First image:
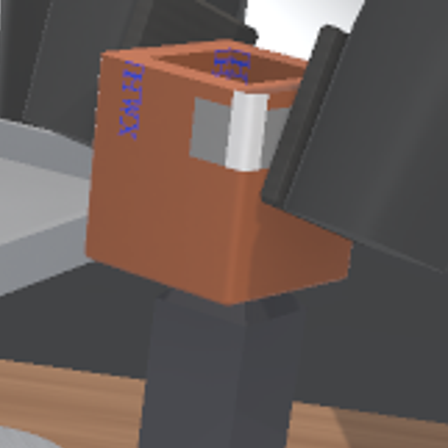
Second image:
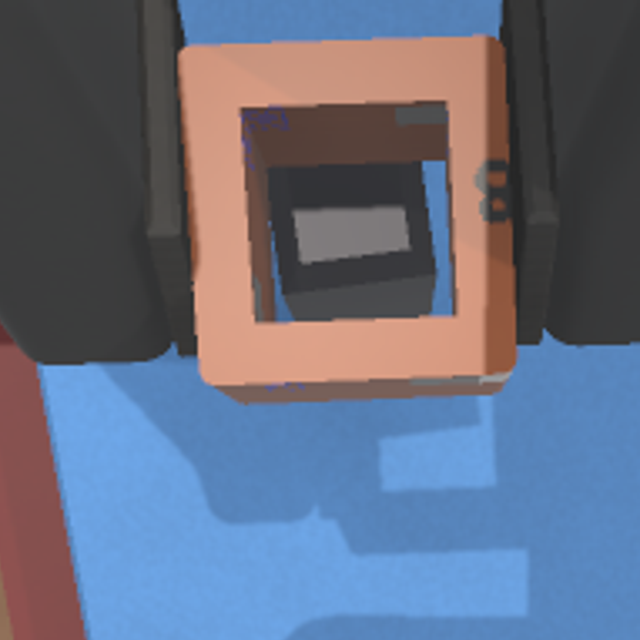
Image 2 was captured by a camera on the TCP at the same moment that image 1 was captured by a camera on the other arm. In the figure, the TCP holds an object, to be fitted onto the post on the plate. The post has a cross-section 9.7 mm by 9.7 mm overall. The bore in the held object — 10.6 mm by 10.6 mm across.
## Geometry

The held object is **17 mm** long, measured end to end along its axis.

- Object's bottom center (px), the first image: [216, 268]
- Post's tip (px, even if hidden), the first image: [234, 286]
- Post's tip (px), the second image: [347, 198]
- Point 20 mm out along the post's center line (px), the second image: [337, 131]
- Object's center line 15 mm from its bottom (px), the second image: [351, 218]

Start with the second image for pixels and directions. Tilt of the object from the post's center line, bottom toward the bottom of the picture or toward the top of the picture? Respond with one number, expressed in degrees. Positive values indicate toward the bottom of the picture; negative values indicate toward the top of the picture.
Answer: 0

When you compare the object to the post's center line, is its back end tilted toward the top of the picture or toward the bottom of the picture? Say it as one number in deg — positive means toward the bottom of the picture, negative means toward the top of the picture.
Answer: 0
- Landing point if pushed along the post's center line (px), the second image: [361, 262]
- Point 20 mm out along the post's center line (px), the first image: [266, 50]
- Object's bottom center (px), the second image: [361, 256]
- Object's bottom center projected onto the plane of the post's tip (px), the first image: [212, 294]

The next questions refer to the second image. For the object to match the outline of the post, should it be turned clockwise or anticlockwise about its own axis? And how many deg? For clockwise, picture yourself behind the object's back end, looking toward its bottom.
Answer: Anticlockwise, 5 degrees

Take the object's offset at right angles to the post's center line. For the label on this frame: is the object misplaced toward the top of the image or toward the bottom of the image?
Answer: Bottom

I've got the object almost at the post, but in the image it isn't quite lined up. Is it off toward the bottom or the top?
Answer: bottom
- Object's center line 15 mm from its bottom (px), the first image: [236, 88]
